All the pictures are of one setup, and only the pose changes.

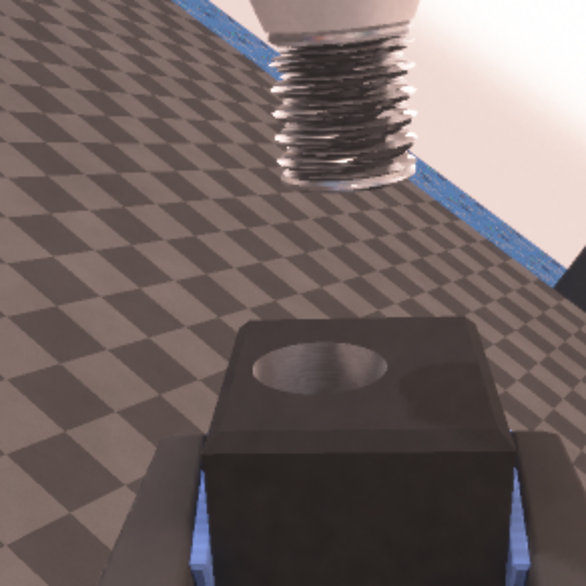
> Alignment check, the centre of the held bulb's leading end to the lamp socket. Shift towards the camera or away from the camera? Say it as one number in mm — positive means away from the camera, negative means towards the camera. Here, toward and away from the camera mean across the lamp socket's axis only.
1.8

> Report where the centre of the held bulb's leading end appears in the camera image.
(348, 178)

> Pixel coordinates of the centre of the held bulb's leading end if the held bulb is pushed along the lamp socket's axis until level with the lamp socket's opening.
(350, 371)

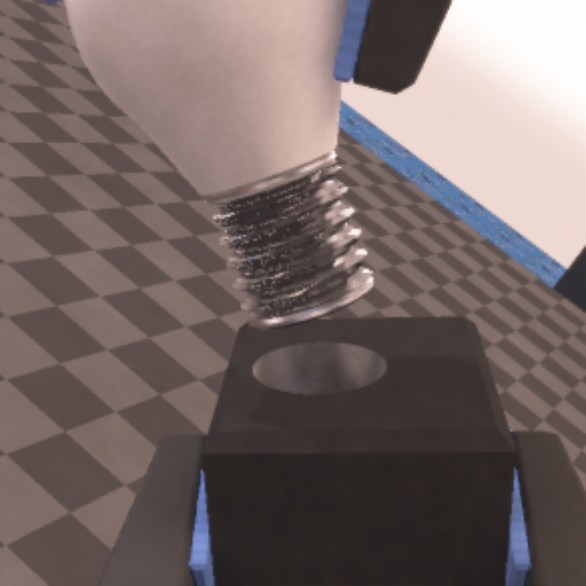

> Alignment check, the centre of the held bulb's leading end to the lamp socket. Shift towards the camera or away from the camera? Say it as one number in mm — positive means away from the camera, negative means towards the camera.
6.1

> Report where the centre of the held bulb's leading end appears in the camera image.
(311, 305)

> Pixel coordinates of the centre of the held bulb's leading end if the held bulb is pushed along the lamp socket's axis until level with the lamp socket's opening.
(314, 385)
